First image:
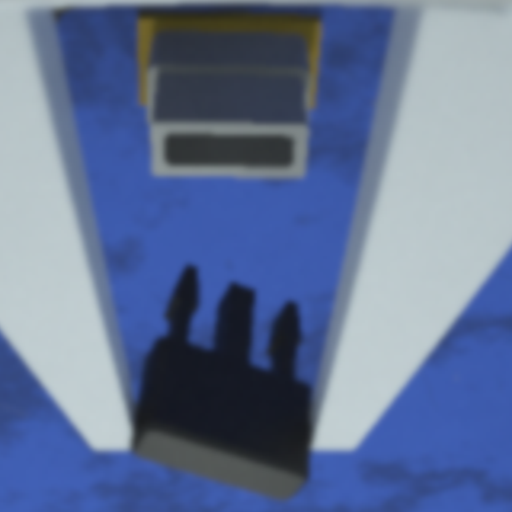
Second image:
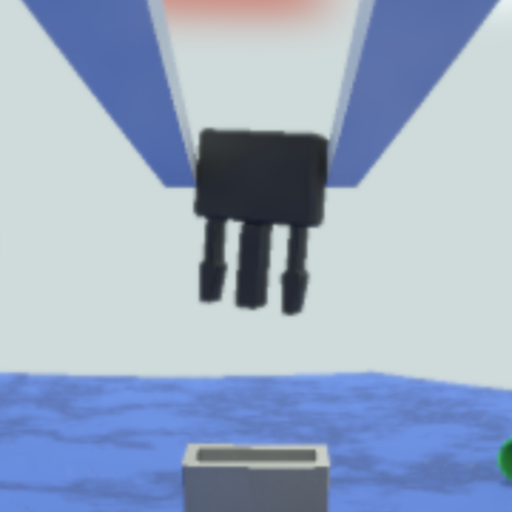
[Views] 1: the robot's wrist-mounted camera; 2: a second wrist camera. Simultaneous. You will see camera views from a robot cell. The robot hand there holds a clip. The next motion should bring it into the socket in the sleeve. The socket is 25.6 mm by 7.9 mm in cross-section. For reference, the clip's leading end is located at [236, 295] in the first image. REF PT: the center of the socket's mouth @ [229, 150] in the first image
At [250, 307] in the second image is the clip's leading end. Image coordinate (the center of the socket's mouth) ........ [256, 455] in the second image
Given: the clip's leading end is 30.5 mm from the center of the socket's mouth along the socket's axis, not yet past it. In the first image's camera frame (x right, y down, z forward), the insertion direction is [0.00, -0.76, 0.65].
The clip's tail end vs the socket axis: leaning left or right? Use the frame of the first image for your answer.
Left
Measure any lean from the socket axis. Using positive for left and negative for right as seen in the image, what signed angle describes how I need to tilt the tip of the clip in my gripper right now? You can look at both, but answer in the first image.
4.4°
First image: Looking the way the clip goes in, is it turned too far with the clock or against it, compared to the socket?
With it
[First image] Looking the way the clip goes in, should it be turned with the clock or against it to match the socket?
Against it
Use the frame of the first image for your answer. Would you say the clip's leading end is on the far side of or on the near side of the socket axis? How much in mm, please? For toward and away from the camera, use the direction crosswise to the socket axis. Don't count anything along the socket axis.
Far side, 10.8 mm
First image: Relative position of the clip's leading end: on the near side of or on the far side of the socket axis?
Far side
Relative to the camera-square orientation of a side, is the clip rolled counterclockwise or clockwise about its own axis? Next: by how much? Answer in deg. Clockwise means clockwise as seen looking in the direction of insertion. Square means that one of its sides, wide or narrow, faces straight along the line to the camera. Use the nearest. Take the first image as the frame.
Clockwise, 19.3 deg
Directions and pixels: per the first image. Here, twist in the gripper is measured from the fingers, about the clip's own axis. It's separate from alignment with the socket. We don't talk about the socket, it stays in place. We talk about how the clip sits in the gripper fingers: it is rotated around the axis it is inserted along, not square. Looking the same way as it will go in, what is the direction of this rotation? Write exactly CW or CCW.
CW
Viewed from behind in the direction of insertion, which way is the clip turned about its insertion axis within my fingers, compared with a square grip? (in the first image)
Clockwise
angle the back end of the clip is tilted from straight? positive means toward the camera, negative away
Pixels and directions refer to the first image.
-1.8°
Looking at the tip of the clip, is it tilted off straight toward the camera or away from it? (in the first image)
Toward
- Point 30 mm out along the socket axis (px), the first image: [229, 247]
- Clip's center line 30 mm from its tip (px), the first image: [224, 425]
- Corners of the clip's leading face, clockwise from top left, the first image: [186, 262], [299, 303], [284, 326], [173, 287]
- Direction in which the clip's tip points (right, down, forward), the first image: [0.08, -0.78, 0.63]
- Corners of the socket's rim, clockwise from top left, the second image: [198, 447], [315, 448], [317, 462], [194, 461]
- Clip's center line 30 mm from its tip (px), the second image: [260, 170]
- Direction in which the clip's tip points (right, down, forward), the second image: [-0.08, 1.00, -0.04]
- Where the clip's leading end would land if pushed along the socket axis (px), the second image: [250, 437]
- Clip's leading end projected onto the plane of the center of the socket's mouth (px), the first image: [235, 194]
